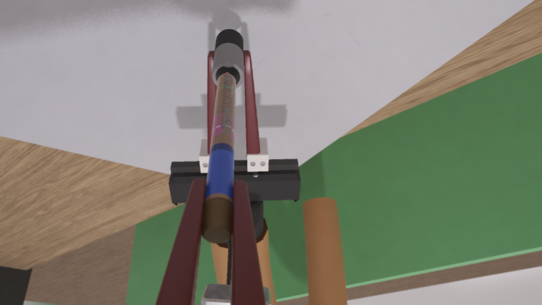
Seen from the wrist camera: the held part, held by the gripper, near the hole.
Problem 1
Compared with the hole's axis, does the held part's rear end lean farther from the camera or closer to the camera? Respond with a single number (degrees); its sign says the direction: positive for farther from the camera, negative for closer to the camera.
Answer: -5
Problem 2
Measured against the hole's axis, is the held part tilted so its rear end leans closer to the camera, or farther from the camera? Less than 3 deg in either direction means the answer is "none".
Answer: Closer
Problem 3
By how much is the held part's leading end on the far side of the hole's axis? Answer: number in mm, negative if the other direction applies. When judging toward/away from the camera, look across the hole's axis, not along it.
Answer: -4.4
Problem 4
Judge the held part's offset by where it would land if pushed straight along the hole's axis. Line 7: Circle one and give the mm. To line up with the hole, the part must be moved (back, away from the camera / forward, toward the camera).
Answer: Back, away from the camera, 4.4 mm
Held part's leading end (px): (227, 72)
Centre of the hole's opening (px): (227, 76)
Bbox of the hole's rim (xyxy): [215, 65, 240, 87]
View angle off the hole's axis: 29 deg
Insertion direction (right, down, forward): [-0.05, -0.64, 0.77]
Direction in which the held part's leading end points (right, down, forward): [-0.06, -0.58, 0.81]
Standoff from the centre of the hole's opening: 2.7 mm
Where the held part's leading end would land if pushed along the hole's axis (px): (227, 70)
